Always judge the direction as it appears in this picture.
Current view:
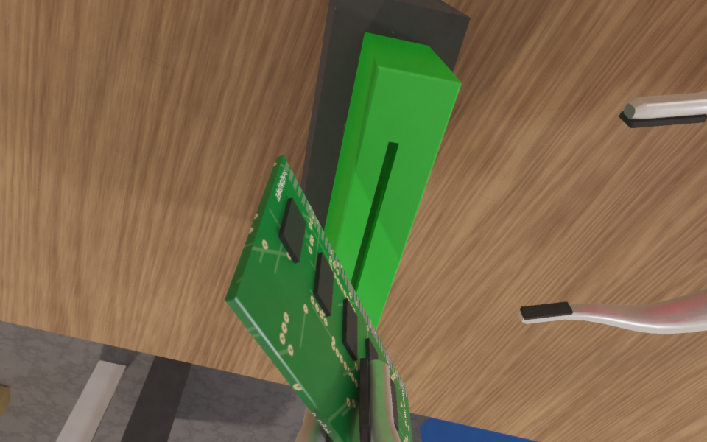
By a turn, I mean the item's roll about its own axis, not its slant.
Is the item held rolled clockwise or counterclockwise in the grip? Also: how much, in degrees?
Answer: Counterclockwise, 18 degrees
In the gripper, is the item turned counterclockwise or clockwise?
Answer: Counterclockwise
